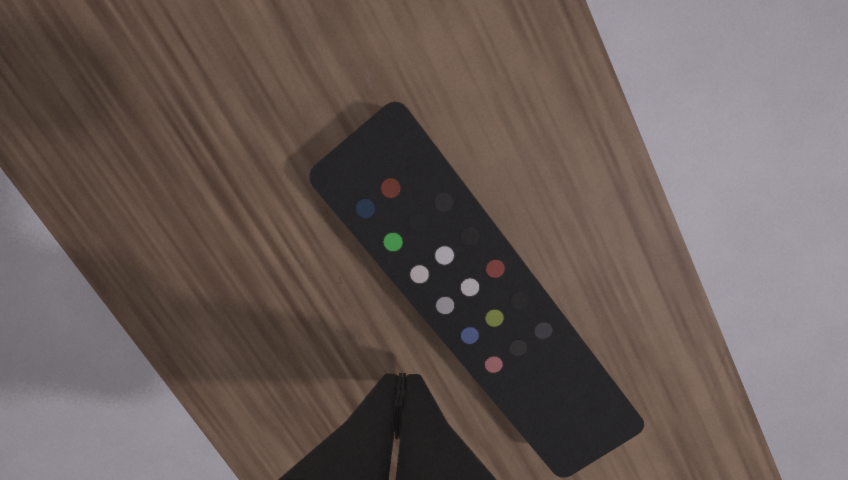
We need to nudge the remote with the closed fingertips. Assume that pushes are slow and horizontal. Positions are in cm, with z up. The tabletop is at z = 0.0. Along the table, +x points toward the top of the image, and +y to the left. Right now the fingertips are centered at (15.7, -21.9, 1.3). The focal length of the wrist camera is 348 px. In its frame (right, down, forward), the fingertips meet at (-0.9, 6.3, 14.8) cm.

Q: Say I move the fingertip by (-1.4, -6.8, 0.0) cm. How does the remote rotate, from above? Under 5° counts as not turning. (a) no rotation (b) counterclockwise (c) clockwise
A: b

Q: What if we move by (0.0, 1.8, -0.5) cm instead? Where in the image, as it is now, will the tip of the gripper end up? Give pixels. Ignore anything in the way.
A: (361, 380)

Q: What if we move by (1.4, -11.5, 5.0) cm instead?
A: (808, 456)

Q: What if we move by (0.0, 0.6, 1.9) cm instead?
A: (381, 419)

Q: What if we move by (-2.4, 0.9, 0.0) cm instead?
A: (382, 436)
